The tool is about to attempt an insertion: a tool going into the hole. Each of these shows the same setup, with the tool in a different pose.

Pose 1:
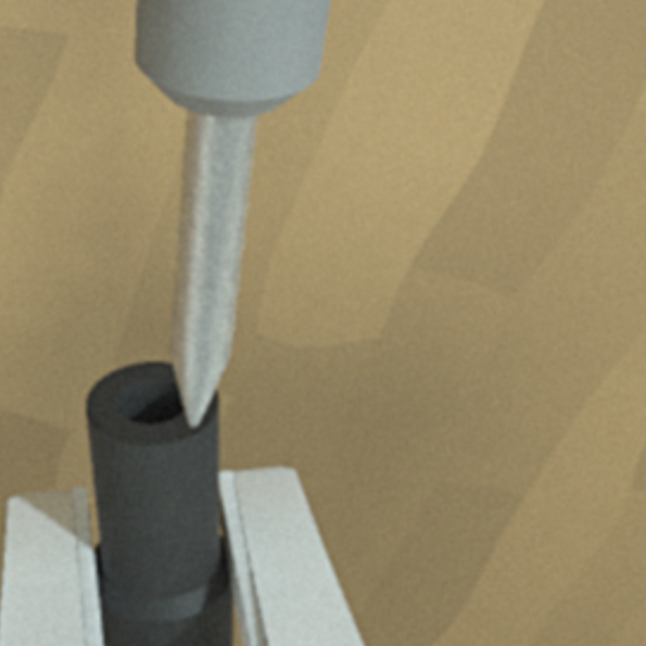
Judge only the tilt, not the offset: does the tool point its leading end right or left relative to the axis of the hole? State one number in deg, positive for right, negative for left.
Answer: -5
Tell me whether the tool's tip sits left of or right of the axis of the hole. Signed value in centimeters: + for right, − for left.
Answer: 0.35
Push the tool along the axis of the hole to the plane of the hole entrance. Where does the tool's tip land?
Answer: (195, 482)
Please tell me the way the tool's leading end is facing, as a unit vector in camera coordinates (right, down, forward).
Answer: [-0.04, 0.73, 0.69]

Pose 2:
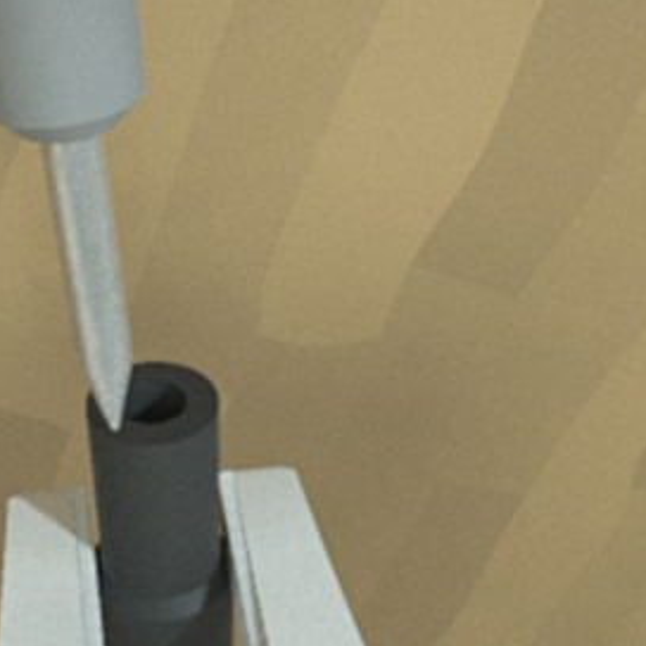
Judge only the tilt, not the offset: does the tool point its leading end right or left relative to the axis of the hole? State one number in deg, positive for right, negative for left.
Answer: 3
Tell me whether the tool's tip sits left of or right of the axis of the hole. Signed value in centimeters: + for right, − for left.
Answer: -0.35
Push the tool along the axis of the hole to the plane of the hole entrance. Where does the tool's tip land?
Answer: (116, 437)
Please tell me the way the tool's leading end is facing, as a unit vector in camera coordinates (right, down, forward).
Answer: [0.11, 0.76, 0.64]

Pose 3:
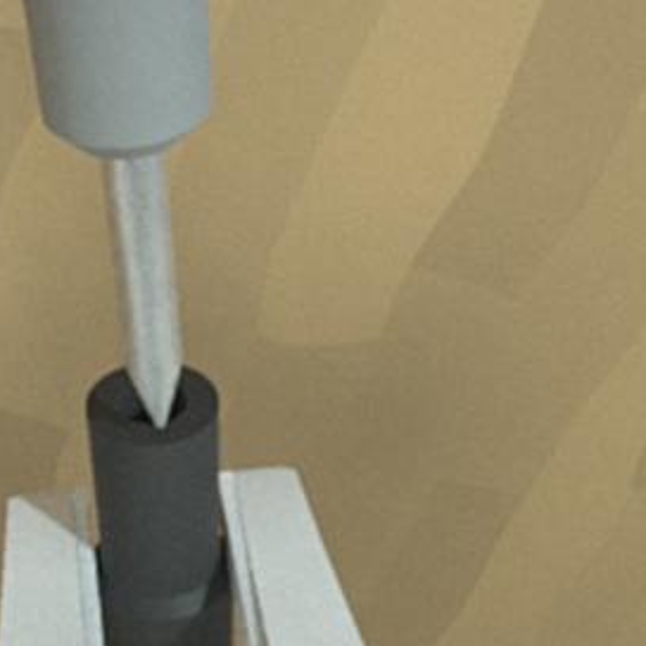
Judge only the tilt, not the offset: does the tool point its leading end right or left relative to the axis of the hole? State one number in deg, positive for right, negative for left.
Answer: 2
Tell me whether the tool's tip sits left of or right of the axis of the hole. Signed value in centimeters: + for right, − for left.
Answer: 0.06
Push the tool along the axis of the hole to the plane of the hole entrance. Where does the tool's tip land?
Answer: (161, 443)
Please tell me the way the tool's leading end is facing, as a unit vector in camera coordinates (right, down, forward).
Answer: [0.08, 0.69, 0.72]

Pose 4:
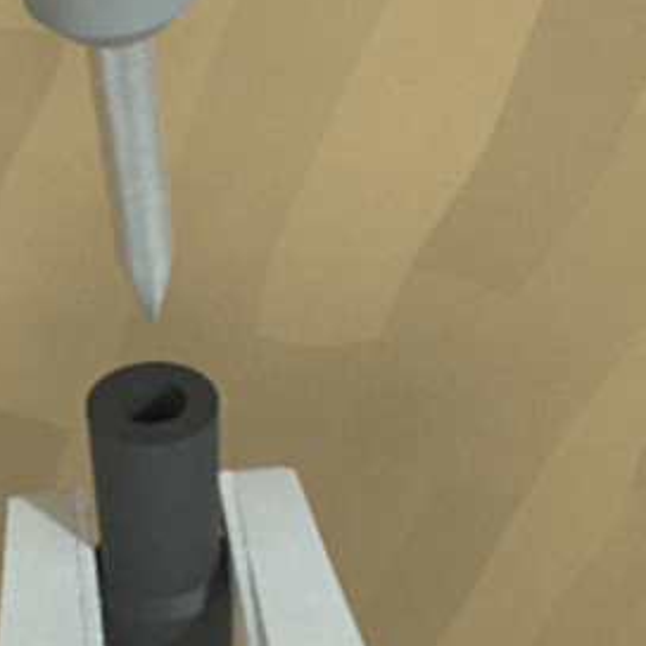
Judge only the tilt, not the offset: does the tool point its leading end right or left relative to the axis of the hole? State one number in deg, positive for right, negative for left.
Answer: 3
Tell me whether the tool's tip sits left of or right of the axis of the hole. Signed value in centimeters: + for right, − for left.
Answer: 0.05
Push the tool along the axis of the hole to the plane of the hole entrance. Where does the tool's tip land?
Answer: (157, 404)
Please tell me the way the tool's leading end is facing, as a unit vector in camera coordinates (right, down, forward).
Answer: [0.09, 0.60, 0.79]

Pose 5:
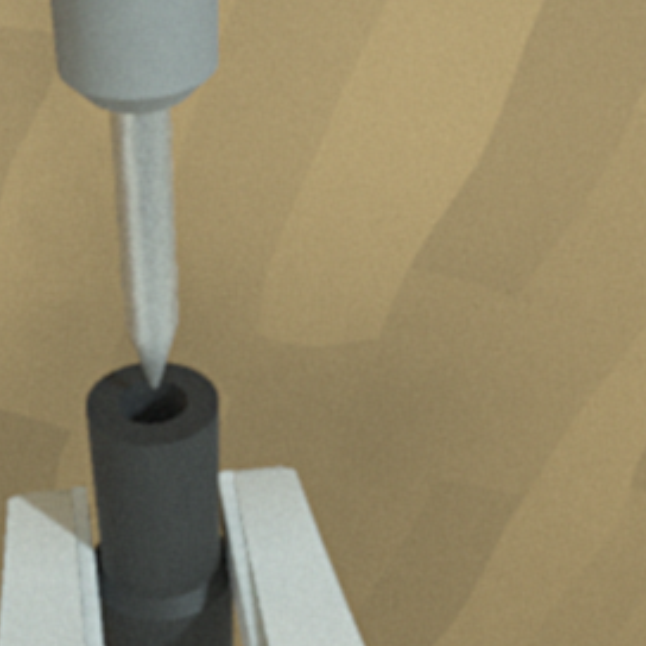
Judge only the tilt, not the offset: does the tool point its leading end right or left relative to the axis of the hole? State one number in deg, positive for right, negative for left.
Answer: 0
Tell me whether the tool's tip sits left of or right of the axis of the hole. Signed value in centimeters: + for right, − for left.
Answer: 0.03
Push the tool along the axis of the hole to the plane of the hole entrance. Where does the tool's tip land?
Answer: (155, 401)
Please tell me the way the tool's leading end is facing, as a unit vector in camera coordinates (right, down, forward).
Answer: [0.05, 0.72, 0.69]

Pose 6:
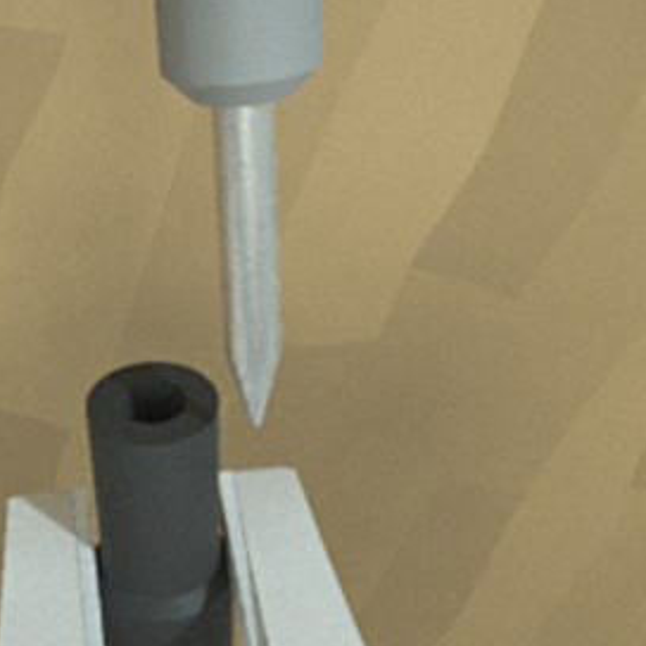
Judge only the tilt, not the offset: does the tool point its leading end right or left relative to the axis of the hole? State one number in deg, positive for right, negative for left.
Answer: 3
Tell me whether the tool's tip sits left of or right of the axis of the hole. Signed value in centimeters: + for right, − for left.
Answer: 0.93
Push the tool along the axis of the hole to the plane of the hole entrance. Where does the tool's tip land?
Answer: (255, 445)
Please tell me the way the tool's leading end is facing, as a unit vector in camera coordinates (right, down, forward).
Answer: [0.09, 0.84, 0.54]

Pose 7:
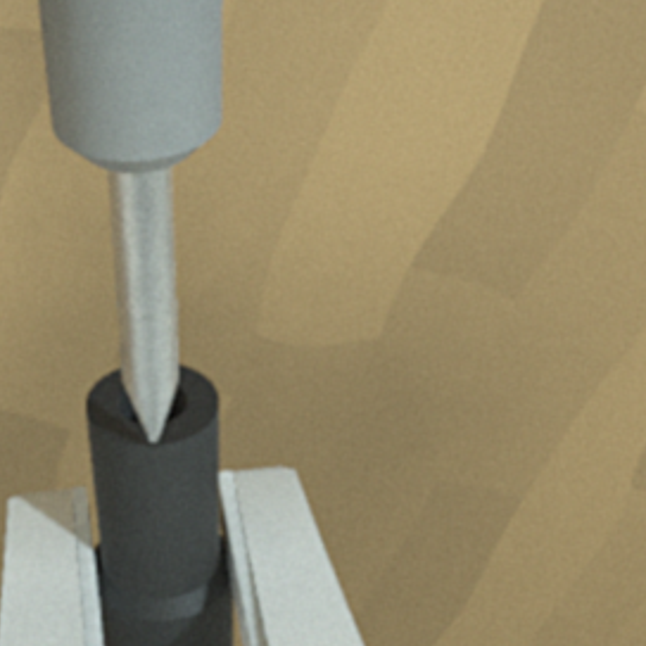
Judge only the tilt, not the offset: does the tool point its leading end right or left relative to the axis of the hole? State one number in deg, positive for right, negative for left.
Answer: 0
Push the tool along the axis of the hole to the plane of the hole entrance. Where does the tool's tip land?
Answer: (154, 448)
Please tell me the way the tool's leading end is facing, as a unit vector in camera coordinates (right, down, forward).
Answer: [0.04, 0.71, 0.71]

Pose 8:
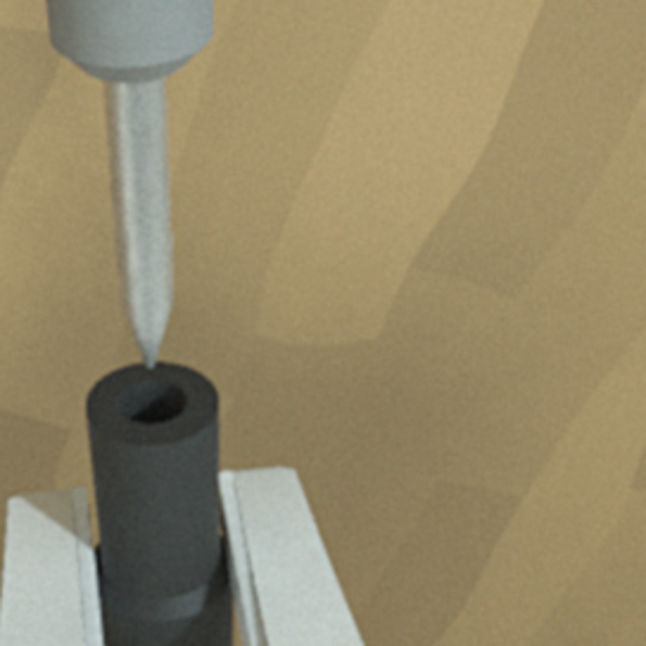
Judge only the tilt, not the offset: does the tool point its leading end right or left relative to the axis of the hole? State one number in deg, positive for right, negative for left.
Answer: 0
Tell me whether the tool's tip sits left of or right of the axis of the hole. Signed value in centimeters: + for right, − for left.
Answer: 0.00
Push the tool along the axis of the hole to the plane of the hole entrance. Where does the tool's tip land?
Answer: (152, 401)
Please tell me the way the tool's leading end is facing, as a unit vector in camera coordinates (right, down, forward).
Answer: [0.05, 0.72, 0.69]
